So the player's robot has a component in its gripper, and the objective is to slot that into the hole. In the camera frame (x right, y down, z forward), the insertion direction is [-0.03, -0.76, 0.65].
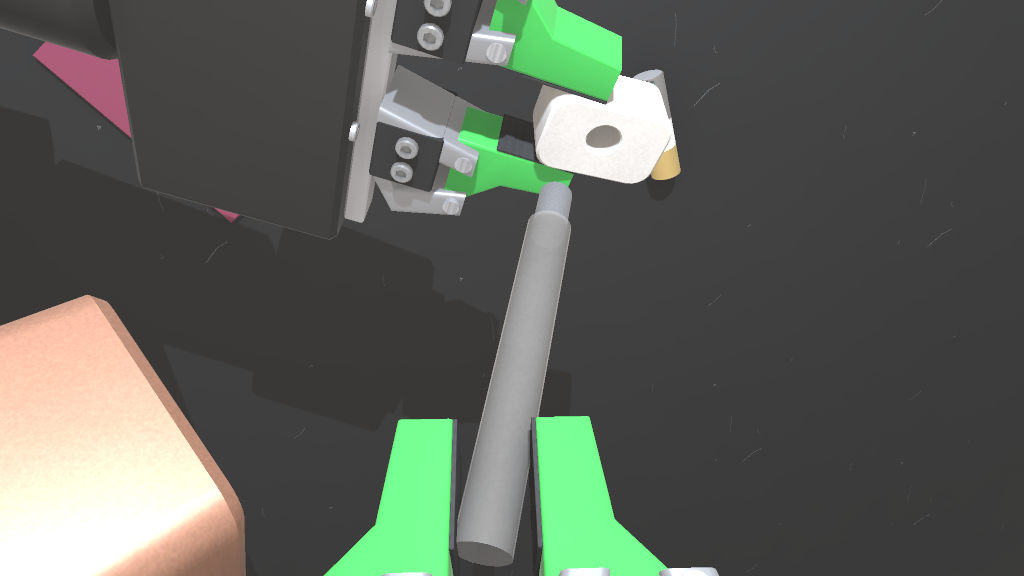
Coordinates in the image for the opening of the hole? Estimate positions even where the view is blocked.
[603, 140]

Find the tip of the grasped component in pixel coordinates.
[556, 193]

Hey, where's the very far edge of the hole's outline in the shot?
[604, 154]

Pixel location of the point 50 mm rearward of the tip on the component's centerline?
[520, 367]

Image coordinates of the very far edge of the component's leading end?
[558, 206]

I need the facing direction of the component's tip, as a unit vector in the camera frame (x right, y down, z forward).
[0.18, -0.75, 0.64]

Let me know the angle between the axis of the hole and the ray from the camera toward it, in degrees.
38°

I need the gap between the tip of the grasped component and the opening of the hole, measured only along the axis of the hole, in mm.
13.7 mm

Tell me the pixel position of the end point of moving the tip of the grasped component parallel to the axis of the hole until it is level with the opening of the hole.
[552, 157]

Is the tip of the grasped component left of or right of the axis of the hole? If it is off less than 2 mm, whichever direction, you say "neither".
Left

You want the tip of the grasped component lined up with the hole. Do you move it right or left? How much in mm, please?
Right, 13.1 mm

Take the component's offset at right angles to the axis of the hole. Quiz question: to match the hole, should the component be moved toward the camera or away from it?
Toward it

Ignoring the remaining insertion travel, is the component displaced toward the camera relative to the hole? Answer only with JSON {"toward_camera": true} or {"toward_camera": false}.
{"toward_camera": false}

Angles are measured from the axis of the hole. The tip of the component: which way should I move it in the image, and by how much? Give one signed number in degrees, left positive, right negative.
12°

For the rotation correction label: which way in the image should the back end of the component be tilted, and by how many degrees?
Right, 12°

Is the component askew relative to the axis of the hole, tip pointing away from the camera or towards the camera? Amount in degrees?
Away, 2°

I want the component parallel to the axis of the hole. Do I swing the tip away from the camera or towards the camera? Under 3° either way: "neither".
neither

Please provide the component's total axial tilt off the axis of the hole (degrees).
12°
